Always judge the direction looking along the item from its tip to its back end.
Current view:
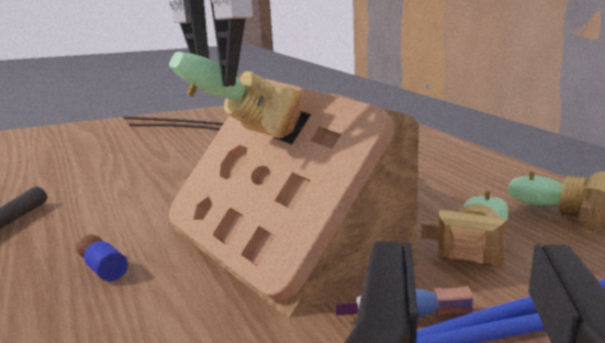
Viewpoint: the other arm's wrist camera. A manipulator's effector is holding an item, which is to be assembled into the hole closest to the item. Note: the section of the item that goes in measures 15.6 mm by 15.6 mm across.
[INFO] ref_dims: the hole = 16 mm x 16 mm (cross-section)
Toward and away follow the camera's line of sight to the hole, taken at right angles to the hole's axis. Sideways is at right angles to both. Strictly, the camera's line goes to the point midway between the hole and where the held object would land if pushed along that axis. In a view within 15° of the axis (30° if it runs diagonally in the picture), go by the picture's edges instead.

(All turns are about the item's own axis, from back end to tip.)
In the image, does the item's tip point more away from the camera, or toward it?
Away
